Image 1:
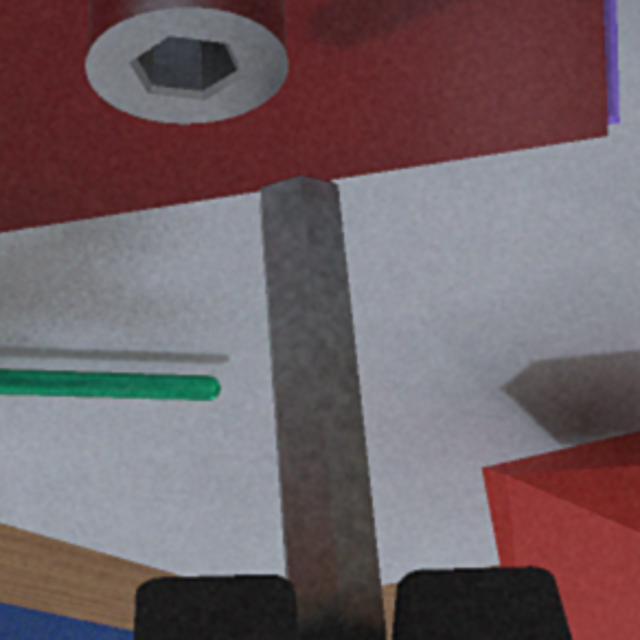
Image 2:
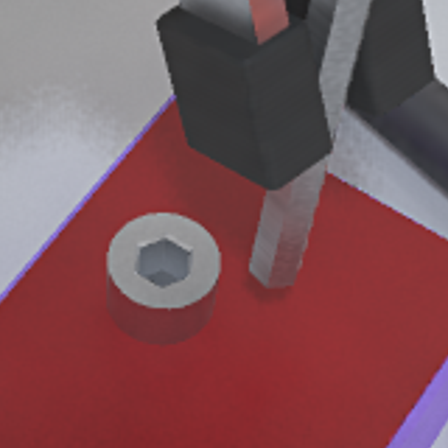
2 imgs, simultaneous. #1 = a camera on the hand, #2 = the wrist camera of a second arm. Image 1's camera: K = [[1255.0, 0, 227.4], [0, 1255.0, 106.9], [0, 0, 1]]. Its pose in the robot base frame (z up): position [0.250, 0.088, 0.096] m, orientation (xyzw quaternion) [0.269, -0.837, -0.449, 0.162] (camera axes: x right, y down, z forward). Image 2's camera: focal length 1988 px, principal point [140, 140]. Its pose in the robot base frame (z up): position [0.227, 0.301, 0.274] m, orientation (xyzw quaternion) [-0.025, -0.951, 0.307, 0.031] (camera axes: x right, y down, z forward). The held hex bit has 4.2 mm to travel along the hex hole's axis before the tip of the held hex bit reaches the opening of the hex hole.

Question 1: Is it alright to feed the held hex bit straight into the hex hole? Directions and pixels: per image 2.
No. Turn the held hex bit 15.5° counterclockwise, as seen from its rear end. Move the held hex bit 15.2 mm left and 1.5 mm away from the camera. Then guide it straight in.
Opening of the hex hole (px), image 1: [187, 69]
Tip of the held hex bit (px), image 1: [298, 191]
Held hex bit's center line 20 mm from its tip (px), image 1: [318, 425]
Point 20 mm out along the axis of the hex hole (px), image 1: [190, 307]
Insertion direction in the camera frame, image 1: [-0.03, -0.84, 0.55]
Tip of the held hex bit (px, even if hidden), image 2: [274, 268]
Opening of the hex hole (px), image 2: [164, 260]
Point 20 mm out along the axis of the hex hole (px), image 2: [172, 178]
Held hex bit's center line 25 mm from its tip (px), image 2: [300, 164]
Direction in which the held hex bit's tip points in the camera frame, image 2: [-0.08, 0.58, 0.81]
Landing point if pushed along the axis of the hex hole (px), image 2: [271, 284]
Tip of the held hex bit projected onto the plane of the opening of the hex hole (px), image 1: [295, 149]

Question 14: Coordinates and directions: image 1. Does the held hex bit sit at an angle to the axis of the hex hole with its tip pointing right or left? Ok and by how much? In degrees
1.1° left

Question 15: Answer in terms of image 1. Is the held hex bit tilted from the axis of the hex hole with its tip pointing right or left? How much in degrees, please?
1.1° left
